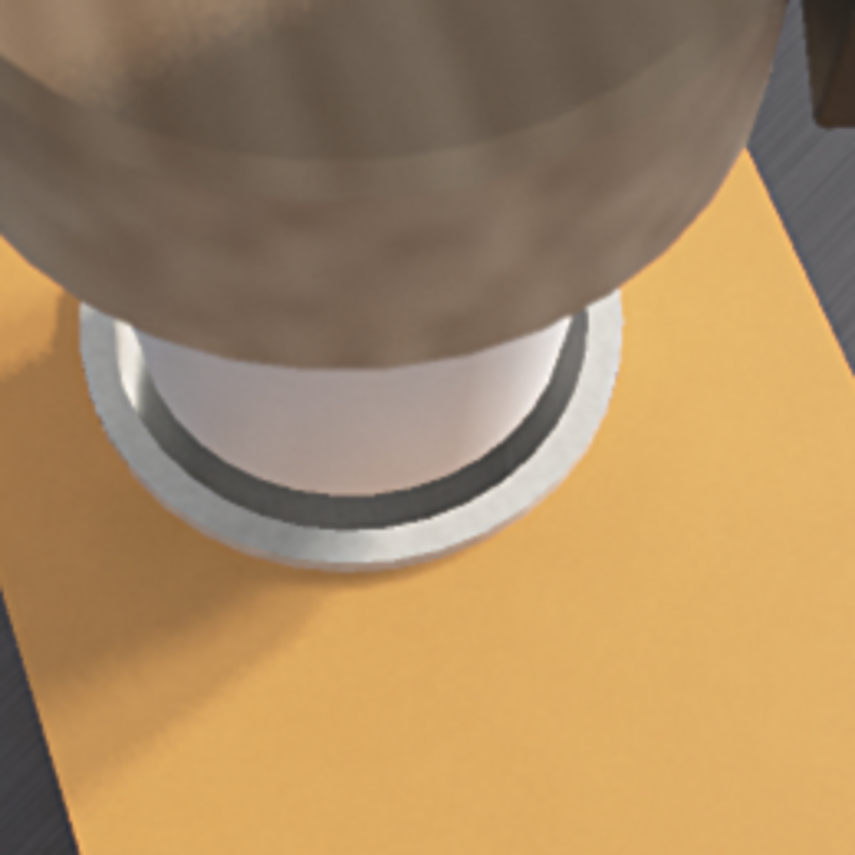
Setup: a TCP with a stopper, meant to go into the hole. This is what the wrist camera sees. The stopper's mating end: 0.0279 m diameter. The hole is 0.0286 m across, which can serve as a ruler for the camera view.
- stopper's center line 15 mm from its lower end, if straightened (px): [346, 143]
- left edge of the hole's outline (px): [114, 321]
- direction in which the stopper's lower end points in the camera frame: [0.00, 0.36, 0.93]
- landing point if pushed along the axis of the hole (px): [352, 360]
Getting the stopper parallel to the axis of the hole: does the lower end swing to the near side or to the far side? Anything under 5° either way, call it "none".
none
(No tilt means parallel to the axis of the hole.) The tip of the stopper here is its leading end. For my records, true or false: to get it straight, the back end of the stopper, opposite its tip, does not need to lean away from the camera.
True
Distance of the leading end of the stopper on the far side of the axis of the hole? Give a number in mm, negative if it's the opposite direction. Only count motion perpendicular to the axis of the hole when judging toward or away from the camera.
-3.1
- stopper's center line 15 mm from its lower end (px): [346, 134]
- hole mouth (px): [351, 315]
